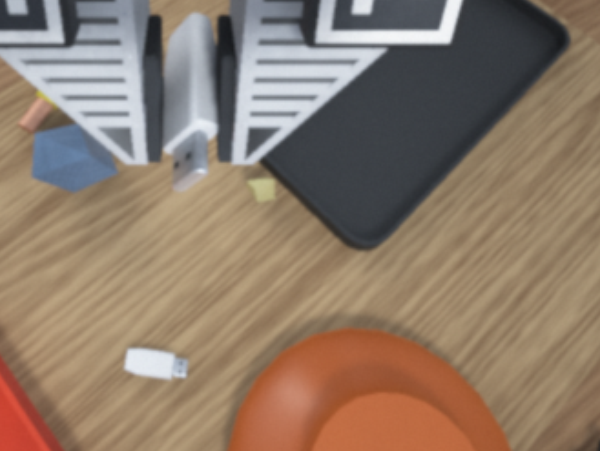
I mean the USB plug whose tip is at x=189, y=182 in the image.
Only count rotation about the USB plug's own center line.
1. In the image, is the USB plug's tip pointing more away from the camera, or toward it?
Toward
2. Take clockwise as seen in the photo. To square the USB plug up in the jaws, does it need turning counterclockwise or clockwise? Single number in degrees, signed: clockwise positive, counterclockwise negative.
-30
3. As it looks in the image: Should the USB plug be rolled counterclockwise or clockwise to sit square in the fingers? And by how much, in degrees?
30 deg counterclockwise
